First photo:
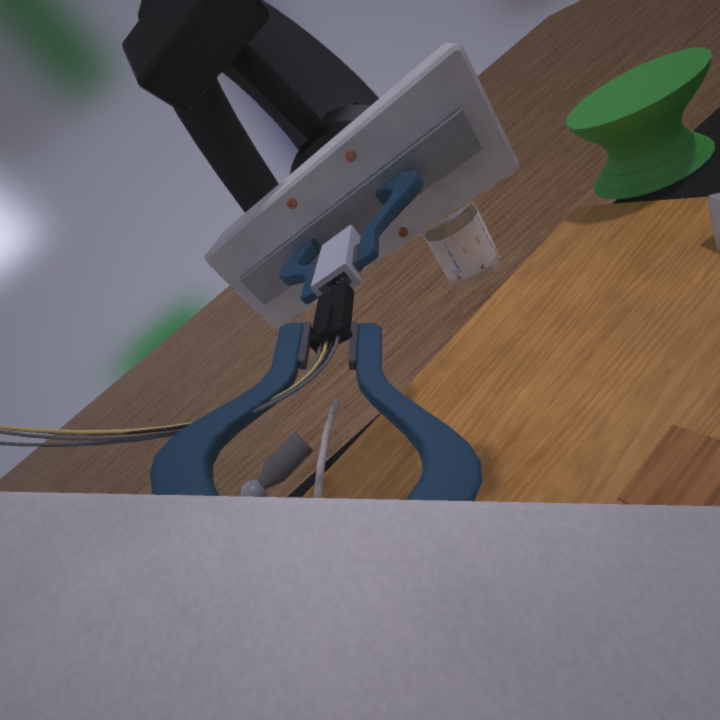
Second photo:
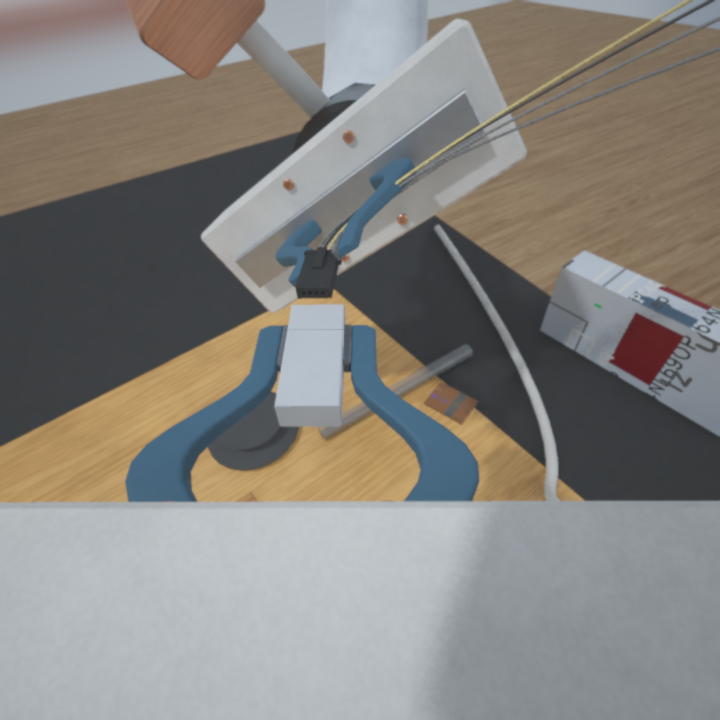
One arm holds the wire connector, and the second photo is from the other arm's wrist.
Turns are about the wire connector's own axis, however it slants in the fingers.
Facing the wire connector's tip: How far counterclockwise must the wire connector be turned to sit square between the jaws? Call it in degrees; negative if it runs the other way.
31.8
